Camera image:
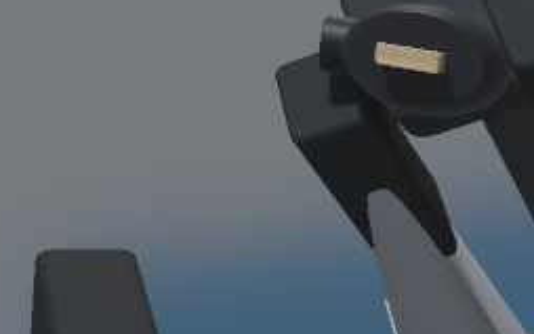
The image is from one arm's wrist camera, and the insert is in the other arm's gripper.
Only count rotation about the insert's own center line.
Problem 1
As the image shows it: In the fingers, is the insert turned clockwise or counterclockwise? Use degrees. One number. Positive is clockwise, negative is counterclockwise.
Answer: 29.6
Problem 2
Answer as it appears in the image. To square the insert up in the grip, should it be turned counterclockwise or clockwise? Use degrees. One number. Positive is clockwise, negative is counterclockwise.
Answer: -29.6
